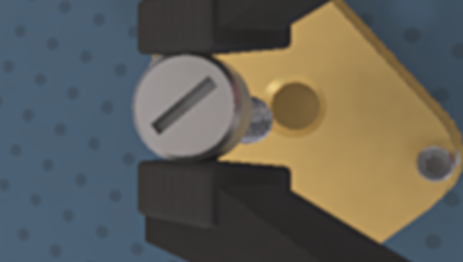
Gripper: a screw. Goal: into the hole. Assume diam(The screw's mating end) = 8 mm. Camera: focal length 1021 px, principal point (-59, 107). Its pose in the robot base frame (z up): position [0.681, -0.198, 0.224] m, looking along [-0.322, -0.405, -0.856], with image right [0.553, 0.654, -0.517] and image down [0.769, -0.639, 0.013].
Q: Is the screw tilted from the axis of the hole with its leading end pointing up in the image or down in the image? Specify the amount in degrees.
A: down, 4.6°

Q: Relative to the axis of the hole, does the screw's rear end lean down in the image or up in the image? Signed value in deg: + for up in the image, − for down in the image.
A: +4.6

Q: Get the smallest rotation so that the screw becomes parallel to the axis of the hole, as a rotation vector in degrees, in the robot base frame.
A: [3, 3, 0]

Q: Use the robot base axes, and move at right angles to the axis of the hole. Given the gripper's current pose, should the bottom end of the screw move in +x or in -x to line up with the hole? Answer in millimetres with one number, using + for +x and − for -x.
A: -1.3

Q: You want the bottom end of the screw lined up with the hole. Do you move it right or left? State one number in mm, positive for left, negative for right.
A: -0.3

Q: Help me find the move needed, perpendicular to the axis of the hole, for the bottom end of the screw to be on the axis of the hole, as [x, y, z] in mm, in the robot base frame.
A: [-1.3, 1.5, 0.0]

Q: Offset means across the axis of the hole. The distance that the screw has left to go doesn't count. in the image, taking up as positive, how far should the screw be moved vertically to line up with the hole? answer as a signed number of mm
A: +1.9 mm

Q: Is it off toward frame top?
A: No

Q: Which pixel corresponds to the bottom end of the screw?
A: (249, 120)

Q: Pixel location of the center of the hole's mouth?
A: (293, 106)

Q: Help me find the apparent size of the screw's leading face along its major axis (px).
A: 47 px

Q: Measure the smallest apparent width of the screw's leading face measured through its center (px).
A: 46 px

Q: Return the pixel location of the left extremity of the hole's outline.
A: (268, 106)

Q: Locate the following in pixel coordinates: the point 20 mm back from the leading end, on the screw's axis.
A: (214, 112)

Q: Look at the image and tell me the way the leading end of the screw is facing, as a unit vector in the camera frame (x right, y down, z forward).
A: [0.51, 0.07, 0.86]

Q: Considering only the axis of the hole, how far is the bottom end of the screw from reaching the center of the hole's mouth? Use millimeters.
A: Can't tell exactly from nearly end-on: probably 18 to 40 mm. A look from the side would settle it.

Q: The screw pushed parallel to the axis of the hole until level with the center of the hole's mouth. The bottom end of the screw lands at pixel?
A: (291, 116)

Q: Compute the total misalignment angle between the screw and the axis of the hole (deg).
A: 4.6°

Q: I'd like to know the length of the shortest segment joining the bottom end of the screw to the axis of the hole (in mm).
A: 1.9 mm
